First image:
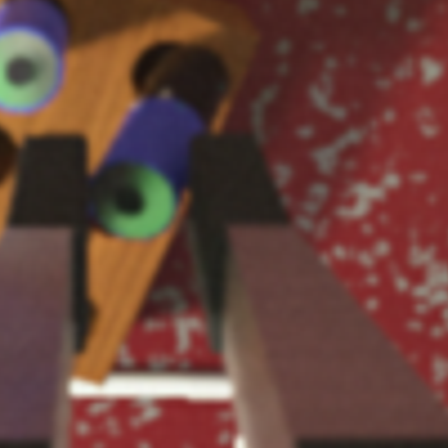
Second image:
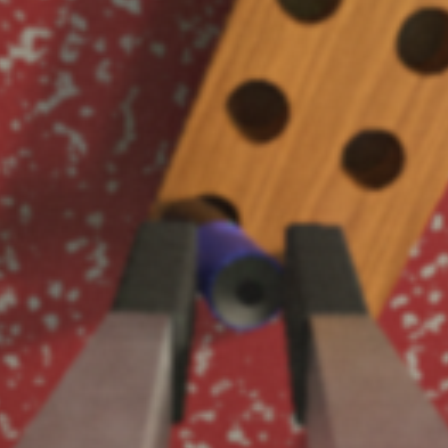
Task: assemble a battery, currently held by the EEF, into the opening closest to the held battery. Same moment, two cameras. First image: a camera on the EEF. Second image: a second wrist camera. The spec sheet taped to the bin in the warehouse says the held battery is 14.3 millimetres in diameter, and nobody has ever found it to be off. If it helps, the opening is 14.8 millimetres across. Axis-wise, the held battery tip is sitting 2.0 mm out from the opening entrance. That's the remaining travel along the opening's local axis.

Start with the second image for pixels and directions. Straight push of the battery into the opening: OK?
No. Tilt the battery's rear end 14 degrees to the left and 8 degrees further from the camera, pivoting on its tip. Move the battery 4.5 mm to the right and 0.9 mm nearer to the camera. Then slide it straight in.
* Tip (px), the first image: [193, 78]
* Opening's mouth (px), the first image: [168, 77]
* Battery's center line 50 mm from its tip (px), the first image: [131, 200]
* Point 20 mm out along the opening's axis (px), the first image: [175, 108]
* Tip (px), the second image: [189, 227]
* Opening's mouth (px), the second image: [209, 224]
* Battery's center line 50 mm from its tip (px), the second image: [248, 291]
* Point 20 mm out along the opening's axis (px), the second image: [206, 255]
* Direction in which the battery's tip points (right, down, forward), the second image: [-0.26, -0.23, 0.94]
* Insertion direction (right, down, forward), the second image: [0.00, -0.34, 0.94]
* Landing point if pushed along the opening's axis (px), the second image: [189, 225]
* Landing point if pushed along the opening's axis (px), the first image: [192, 75]
